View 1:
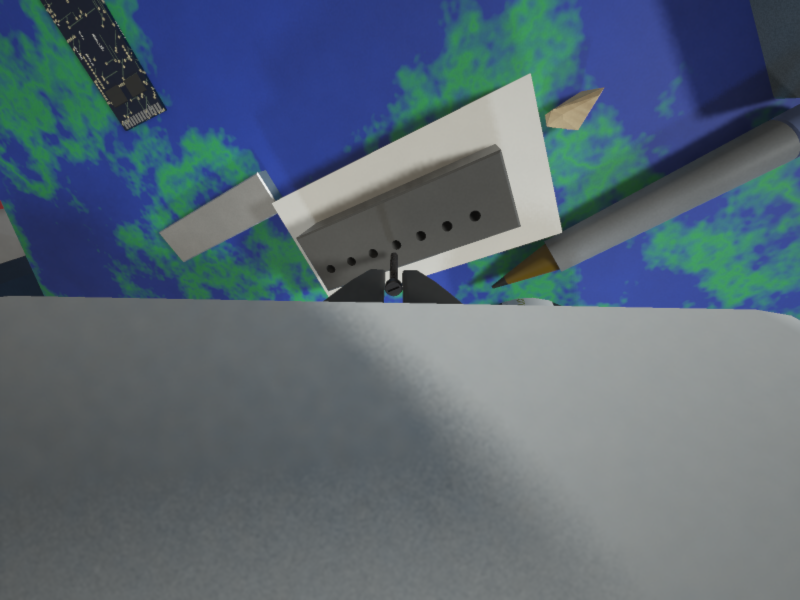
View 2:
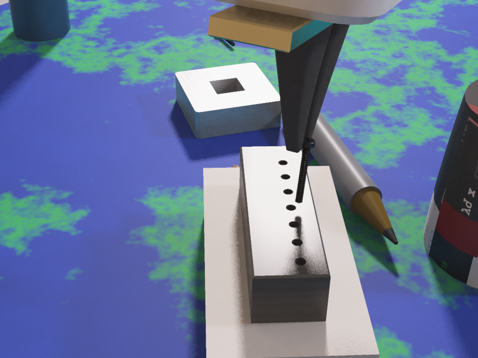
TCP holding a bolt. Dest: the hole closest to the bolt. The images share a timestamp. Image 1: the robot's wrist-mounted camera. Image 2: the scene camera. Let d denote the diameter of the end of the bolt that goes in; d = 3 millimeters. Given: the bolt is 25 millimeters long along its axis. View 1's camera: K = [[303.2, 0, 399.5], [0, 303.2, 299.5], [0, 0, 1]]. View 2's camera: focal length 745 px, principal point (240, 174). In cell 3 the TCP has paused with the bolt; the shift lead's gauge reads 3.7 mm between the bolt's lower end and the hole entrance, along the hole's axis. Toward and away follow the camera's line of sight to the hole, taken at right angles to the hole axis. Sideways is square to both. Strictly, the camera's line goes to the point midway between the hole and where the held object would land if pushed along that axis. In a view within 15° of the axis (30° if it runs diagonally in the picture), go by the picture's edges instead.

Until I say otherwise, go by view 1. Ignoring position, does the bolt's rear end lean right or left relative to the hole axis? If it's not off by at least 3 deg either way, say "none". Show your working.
Tip at (394, 255)
20 mm back along its center line: (393, 280)
If it were straight, that would be at (382, 279)
The difference has a component of 10.7 px right
At about 3.02 px/mm, that's 10.7 / 3.02 = 3.5 mm
Its rear end leans asin(3.5 / 20) = 10° that way, so its tip points left
So: right

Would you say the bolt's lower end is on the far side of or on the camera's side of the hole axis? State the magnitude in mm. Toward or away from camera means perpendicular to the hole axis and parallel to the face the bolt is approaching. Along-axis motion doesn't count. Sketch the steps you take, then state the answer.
View 1: tip at (394, 255), hole at (396, 244)
View 2: tip at (298, 201), hole at (290, 207)
Let g be the gap along the axis, d the offset away from view 1's camera, and s the offset to the right in view 1
s ≈ 1.1 mm
In view 1 it looks 4.0 mm out along the axis: 0.4 g + 0.91 d - 0.01 s = 4.0
In view 2 it looks 2.4 mm out along the axis: 0.8 g - 0.39 d + 0.45 s = 2.4
Solving: g = 3.7 mm, d = 2.8 mm
So: 2.8 mm to the far side
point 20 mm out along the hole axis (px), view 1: (385, 266)
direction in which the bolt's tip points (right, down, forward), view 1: [-0.01, -0.54, 0.84]
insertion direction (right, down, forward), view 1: [0.18, -0.51, 0.84]
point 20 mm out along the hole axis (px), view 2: (293, 164)
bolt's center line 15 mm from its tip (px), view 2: (304, 165)
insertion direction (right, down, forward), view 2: [-0.01, 0.83, 0.56]
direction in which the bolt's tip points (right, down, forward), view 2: [-0.10, 0.90, 0.42]
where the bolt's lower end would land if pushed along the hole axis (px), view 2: (298, 209)
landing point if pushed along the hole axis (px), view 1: (396, 251)

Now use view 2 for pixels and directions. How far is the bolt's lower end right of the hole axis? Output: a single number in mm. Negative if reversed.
2.8

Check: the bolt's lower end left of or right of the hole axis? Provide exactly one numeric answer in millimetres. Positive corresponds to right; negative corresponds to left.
2.8

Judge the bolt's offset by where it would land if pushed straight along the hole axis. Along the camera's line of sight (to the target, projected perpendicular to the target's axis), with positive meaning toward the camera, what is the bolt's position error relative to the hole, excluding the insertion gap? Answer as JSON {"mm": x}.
{"mm": 0.9}

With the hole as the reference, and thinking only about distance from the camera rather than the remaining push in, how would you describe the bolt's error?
Closer to the camera than the target
